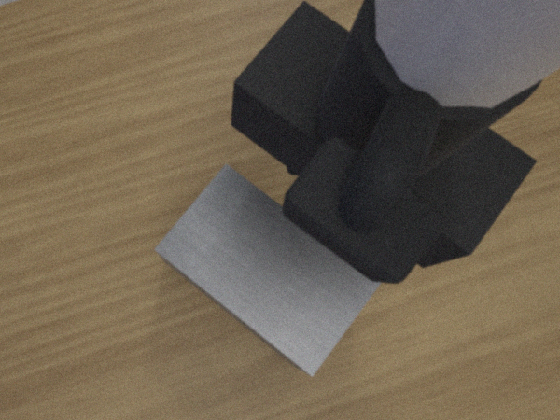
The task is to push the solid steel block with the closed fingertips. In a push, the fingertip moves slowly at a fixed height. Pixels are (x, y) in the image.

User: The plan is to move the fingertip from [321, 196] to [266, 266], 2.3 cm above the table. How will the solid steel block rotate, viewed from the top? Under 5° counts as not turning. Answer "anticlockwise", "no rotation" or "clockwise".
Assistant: no rotation
